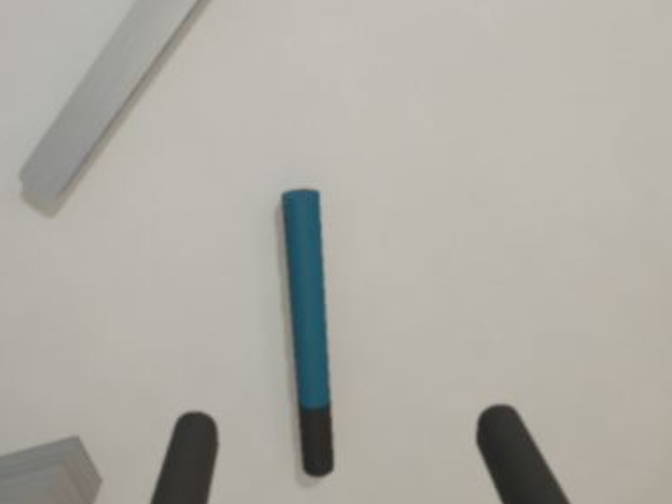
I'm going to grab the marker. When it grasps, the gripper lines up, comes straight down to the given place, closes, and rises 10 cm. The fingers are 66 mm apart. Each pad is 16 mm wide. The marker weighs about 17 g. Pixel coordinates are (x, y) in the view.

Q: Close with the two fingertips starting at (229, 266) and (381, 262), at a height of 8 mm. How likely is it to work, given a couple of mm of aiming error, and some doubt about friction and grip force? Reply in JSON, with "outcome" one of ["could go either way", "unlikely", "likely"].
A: {"outcome": "could go either way"}
